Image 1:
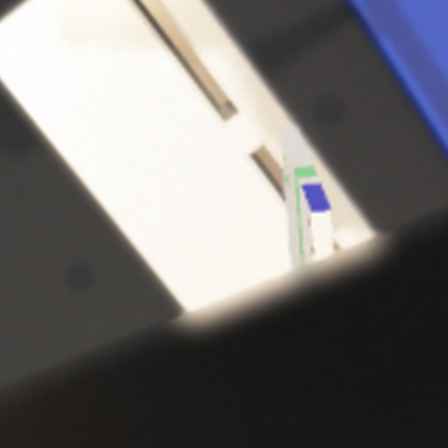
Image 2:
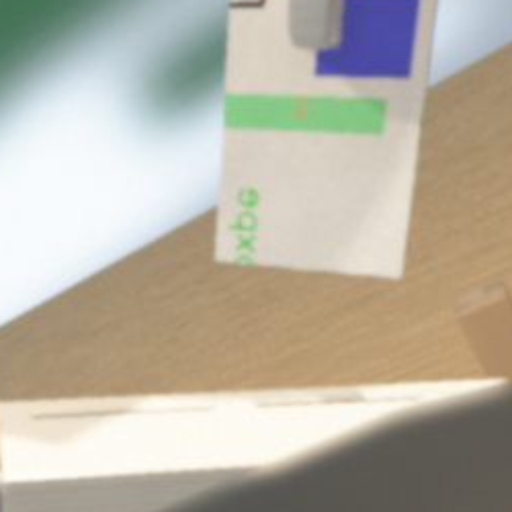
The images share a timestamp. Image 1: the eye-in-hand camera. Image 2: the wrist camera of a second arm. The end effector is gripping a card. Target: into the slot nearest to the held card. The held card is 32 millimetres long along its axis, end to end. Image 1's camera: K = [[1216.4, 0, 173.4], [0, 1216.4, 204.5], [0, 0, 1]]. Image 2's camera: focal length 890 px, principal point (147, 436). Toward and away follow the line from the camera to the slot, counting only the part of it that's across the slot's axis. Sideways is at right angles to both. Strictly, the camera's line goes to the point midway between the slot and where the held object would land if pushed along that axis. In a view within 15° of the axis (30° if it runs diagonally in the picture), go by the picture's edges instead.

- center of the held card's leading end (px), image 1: (295, 221)
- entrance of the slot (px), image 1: (307, 218)
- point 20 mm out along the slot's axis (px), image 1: (328, 265)
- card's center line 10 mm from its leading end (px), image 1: (304, 248)
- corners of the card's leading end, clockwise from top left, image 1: (279, 128), (297, 126), (309, 309), (293, 310)
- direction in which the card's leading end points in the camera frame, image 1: [-0.01, -0.31, 0.95]
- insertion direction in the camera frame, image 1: [-0.02, -0.28, 0.96]
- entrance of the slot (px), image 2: (342, 399)
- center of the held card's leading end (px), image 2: (306, 269)
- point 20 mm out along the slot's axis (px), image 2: (354, 252)
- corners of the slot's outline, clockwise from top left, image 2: (253, 400), (420, 392), (429, 397), (259, 406)
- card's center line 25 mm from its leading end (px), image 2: (325, 59)
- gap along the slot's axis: 18.0 mm
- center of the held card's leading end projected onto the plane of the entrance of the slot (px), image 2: (297, 401)
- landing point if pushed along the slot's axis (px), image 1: (280, 183)

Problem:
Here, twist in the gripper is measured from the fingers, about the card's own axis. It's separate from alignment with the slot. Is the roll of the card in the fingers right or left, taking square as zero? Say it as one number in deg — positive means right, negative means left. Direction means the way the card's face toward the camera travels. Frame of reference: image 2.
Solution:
+8

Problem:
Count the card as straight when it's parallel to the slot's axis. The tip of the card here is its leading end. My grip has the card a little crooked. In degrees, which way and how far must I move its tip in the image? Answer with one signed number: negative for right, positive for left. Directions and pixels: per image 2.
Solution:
-2°

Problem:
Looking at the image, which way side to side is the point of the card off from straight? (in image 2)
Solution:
Left

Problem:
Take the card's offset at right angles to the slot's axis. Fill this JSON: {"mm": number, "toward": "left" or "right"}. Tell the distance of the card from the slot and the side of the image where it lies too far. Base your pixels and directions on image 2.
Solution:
{"mm": 6.0, "toward": "left"}

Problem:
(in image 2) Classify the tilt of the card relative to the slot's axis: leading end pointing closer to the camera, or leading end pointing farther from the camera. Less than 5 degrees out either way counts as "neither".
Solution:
neither

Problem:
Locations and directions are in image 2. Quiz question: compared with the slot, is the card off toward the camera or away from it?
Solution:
Toward it

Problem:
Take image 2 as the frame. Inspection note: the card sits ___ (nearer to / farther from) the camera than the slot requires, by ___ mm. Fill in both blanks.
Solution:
Nearer to, 2.5 mm

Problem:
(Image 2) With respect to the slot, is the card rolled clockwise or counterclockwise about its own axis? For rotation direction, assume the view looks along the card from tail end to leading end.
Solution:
clockwise
